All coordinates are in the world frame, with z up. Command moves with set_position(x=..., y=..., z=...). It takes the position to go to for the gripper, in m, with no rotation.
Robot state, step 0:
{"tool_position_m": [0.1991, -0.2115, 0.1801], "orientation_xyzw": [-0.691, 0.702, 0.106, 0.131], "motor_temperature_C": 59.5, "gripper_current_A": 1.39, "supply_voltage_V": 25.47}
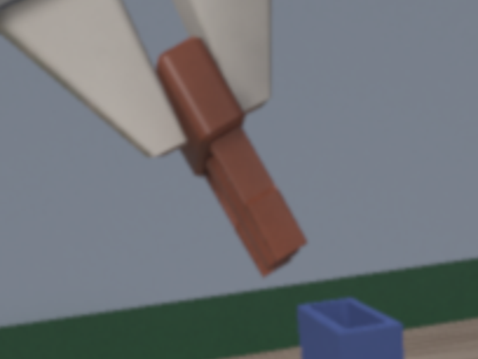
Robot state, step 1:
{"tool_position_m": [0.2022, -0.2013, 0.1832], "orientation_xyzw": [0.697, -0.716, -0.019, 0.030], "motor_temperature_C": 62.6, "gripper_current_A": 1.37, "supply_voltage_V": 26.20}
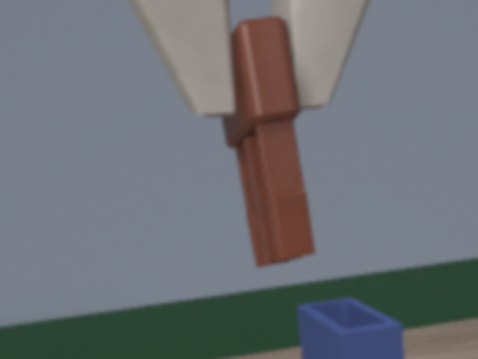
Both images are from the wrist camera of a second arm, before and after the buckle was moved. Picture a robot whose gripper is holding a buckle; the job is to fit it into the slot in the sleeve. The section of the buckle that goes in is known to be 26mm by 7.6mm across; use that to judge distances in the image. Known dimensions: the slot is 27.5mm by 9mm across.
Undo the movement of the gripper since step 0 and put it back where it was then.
set_position(x=0.1991, y=-0.2115, z=0.1801)
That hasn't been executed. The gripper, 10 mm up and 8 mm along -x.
set_position(x=0.1942, y=-0.2013, z=0.1932)
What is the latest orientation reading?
[0.697, -0.716, -0.019, 0.030]
